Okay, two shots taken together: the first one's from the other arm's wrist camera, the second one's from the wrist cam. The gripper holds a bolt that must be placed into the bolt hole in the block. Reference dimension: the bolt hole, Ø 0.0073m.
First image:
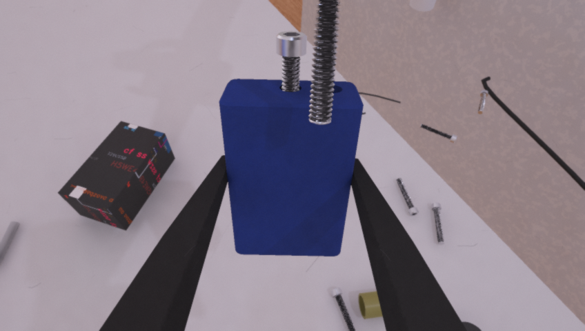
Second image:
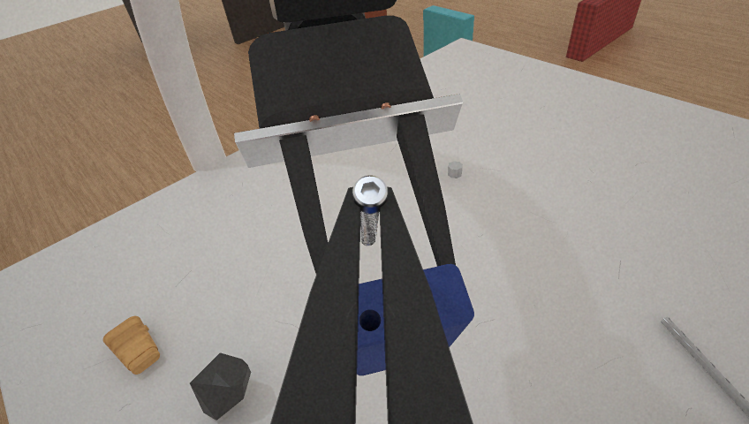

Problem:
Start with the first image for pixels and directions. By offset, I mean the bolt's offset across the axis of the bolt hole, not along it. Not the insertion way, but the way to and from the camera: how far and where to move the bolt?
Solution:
28.8 mm farther from the camera

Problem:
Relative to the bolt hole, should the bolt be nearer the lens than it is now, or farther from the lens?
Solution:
Farther

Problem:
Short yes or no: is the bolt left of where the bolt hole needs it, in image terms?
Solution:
Yes

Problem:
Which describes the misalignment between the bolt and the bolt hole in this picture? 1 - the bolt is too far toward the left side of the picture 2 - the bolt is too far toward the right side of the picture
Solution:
1

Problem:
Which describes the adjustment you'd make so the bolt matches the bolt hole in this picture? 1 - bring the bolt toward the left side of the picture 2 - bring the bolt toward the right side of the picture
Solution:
2

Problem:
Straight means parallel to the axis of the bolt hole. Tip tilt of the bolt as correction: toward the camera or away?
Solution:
As correction, the tip should be tilted 7° away from the camera.

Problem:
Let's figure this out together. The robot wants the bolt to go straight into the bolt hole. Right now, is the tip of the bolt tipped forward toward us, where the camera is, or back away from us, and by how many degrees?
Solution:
Forward toward us, 7 degrees.
